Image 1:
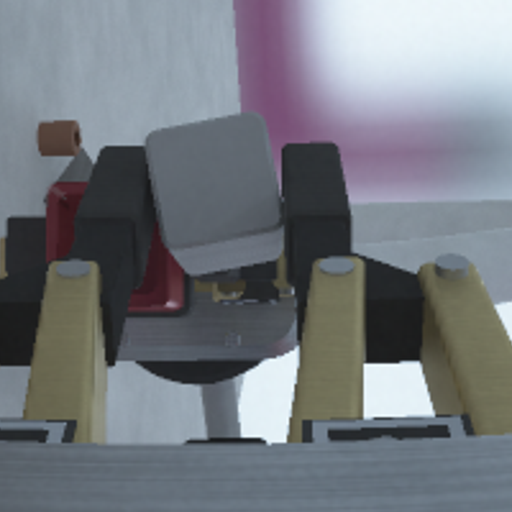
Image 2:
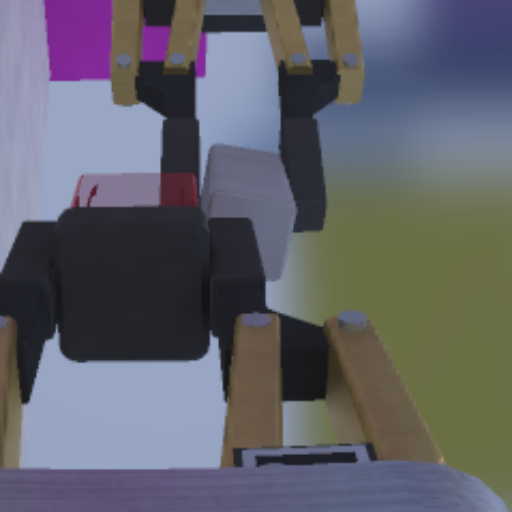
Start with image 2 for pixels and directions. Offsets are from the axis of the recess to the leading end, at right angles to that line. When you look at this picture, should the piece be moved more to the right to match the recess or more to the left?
left
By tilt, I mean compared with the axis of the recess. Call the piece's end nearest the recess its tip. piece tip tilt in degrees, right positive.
-2
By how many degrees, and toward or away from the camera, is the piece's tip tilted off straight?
2 degrees, toward the camera.
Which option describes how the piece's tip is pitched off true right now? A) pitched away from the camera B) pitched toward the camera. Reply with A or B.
B
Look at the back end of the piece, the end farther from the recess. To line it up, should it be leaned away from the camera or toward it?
Toward it
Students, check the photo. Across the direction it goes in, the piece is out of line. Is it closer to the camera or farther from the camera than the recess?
Farther
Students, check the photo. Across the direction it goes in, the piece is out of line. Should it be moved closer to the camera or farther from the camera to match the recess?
Closer
